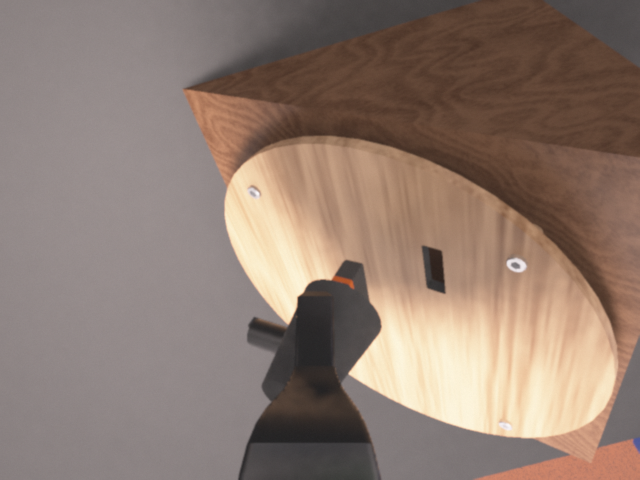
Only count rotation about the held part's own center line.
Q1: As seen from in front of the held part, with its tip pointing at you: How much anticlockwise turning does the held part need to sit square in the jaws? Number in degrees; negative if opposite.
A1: +14
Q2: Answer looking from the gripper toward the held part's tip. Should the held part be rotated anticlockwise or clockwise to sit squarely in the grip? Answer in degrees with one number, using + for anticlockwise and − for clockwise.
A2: -14
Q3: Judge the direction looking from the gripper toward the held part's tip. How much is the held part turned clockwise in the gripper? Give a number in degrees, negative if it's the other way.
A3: -14
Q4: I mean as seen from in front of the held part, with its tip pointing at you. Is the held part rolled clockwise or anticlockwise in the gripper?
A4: clockwise
